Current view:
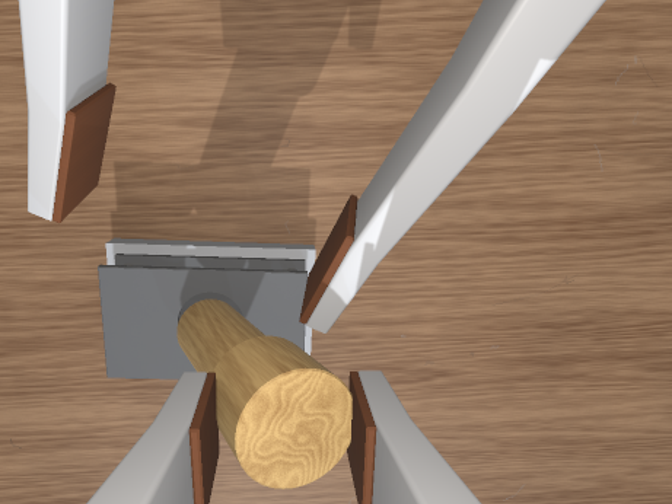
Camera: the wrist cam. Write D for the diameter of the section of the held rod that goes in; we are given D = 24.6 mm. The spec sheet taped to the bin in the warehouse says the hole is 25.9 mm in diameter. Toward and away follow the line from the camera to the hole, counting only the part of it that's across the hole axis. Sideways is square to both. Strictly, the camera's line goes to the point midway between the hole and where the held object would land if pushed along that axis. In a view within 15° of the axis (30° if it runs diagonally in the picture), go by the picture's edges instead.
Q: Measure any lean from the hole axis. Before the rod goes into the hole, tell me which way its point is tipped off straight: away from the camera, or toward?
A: Away

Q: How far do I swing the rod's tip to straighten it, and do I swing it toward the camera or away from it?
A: 9.8°, toward the camera

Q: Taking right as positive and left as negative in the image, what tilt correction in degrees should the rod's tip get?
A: 19.5°
